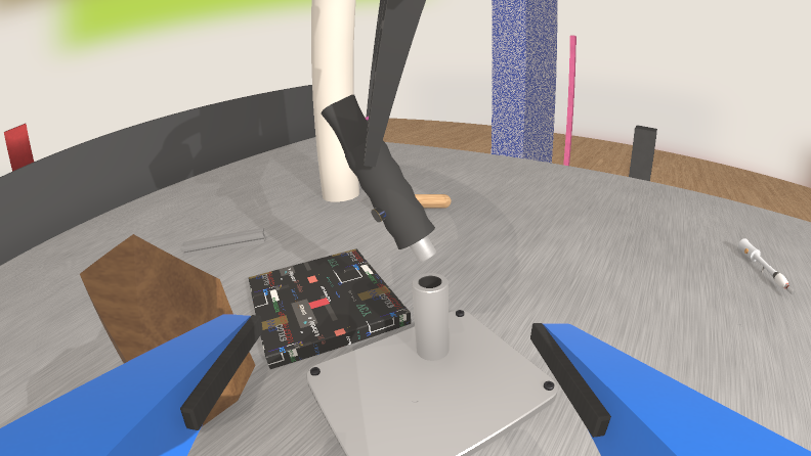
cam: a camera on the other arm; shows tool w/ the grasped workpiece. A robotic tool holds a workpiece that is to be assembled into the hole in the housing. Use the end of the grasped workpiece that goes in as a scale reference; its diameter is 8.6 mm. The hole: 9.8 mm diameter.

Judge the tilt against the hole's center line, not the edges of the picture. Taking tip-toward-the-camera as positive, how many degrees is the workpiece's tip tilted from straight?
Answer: 13.8 degrees
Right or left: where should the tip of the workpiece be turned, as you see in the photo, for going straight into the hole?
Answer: left
